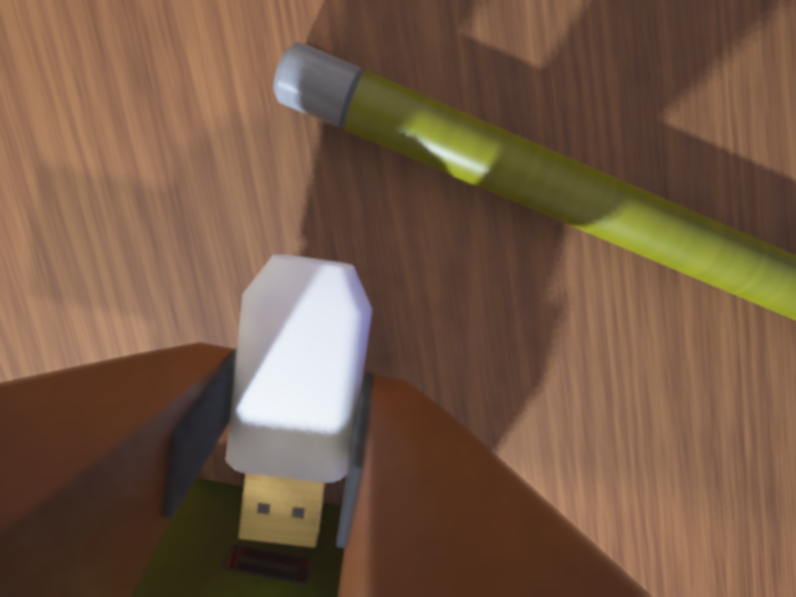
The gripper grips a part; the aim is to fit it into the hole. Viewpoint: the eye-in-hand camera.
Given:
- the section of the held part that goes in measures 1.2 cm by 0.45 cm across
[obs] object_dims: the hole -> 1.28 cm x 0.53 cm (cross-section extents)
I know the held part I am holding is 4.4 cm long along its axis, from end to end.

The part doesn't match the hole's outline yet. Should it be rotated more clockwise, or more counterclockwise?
It should be rotated more clockwise.
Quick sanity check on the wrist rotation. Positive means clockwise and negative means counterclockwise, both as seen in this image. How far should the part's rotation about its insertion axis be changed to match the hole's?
2.1°
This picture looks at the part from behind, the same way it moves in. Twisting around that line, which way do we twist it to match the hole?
Clockwise.
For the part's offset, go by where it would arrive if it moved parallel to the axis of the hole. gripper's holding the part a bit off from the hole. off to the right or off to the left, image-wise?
to the right
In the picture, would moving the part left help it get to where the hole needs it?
Yes
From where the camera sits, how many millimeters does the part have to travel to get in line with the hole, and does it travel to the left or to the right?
0.9 mm, to the left
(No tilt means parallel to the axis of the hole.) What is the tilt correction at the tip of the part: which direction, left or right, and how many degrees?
Left, 3.2°
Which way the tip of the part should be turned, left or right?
It should be turned to the left.
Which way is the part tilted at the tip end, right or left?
Right
